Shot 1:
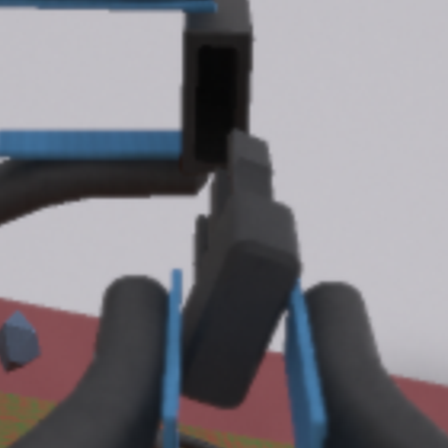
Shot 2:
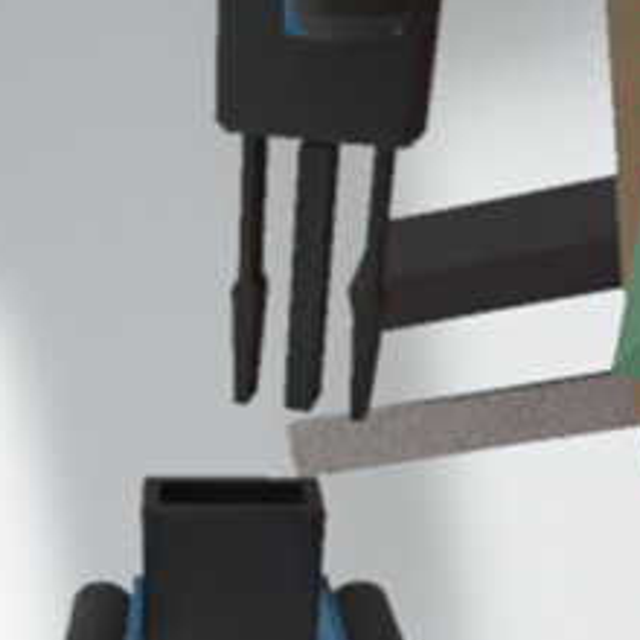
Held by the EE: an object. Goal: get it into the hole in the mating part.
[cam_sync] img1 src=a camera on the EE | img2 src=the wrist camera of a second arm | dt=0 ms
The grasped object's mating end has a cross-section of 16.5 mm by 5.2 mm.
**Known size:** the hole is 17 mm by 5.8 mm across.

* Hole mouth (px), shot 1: [215, 105]
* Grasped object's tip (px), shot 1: [230, 182]
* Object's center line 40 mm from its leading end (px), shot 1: [236, 317]
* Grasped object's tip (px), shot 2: [302, 404]
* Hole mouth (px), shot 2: [232, 493]
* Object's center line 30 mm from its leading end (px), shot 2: [322, 113]
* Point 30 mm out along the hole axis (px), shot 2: [237, 222]
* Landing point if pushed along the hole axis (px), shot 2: [298, 484]
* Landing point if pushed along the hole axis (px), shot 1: [229, 158]
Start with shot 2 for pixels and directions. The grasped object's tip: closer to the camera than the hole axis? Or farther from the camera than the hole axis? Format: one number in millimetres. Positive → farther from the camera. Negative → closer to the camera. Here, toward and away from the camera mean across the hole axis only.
+2.9
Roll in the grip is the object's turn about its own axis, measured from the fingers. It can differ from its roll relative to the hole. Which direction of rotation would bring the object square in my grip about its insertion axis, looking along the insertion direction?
Counterclockwise
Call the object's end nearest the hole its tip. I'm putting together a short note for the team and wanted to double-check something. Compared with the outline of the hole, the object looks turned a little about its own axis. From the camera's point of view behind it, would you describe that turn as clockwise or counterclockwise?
Clockwise
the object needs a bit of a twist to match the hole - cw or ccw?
ccw
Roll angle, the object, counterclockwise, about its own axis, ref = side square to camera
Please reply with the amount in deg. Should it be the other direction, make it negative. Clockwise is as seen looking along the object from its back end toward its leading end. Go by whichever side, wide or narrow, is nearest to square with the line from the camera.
-11.9
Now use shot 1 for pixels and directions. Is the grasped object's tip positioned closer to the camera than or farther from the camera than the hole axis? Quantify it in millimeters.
Farther, 7.9 mm
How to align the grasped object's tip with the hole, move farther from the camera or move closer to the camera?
Closer
